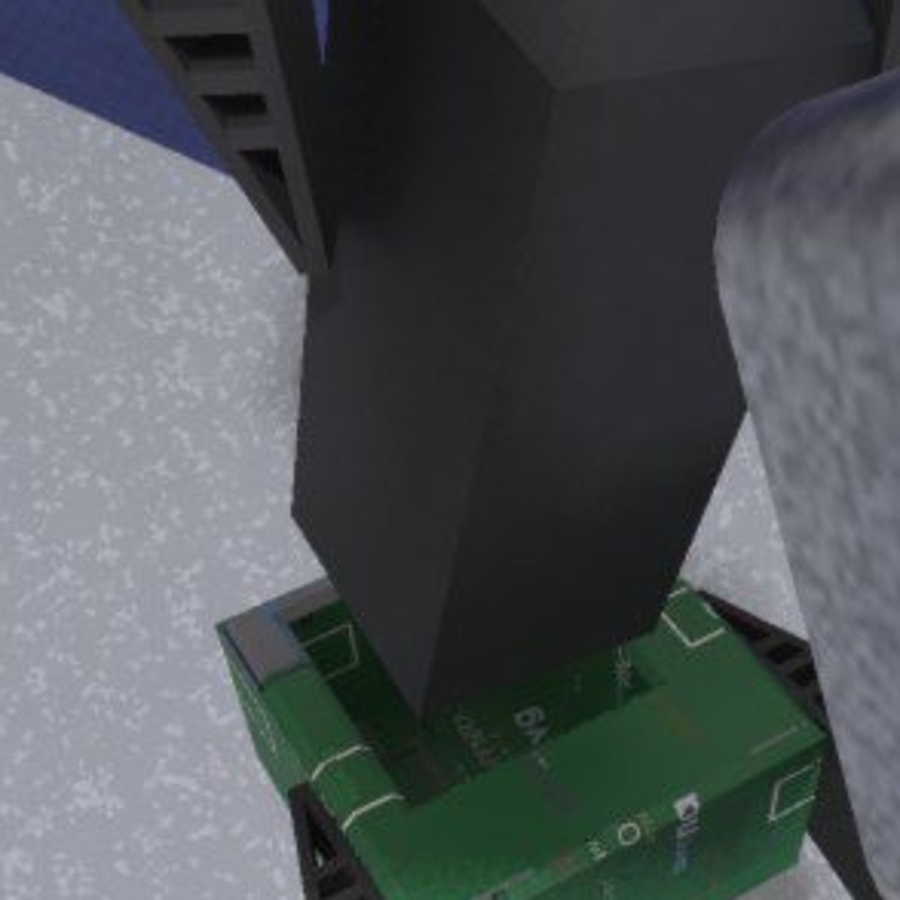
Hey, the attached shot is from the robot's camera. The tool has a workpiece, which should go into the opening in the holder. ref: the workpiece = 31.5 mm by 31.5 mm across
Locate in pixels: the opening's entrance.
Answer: x=465, y=647
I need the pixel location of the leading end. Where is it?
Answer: x=473, y=574
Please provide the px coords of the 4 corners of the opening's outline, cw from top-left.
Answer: x=284, y=616, x=512, y=514, x=652, y=680, x=409, y=803
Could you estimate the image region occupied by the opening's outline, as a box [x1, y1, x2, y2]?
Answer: [284, 514, 652, 803]
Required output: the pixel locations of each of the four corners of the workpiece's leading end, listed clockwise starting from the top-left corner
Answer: x=290, y=515, x=519, y=449, x=654, y=632, x=419, y=720
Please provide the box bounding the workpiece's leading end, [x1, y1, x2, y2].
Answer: [290, 449, 654, 720]
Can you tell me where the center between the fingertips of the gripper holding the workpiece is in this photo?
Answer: x=586, y=229
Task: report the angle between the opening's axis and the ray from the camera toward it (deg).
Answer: 40 deg
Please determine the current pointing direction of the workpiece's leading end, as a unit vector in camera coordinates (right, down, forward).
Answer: [-0.20, 0.56, 0.81]
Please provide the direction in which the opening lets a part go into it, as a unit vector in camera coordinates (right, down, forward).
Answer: [0.01, 0.59, 0.81]
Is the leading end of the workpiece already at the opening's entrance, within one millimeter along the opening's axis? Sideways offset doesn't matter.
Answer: no
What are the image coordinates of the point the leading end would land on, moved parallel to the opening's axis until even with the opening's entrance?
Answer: x=481, y=663
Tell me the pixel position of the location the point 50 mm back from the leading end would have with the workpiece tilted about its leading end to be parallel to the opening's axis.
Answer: x=437, y=186
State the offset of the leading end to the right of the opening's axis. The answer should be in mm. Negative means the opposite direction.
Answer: 1.9
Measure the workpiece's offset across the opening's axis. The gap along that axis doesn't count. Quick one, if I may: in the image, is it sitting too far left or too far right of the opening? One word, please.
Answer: right
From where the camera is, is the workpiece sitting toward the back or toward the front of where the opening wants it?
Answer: front
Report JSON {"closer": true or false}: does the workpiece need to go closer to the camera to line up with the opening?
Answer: {"closer": false}
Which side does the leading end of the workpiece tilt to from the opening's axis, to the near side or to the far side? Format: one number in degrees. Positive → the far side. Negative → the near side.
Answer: 3
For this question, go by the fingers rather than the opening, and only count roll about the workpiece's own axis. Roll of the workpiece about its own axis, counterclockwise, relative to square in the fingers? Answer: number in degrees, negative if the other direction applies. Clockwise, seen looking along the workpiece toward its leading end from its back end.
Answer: 31
